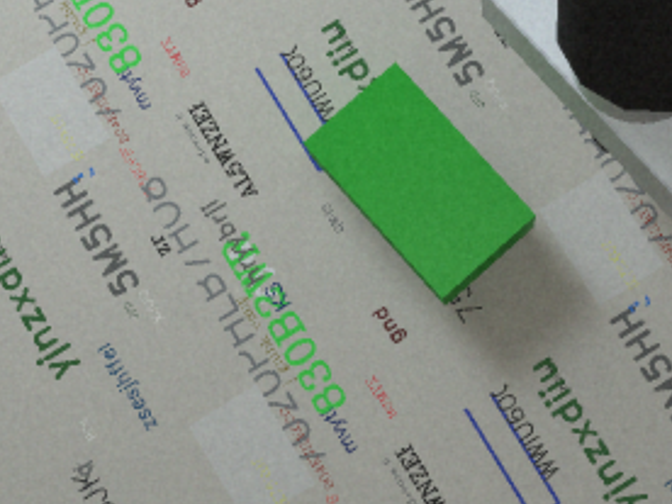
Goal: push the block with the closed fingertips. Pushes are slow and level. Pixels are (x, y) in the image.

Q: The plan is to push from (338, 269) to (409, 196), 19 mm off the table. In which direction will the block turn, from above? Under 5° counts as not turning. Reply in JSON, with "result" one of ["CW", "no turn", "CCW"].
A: {"result": "no turn"}
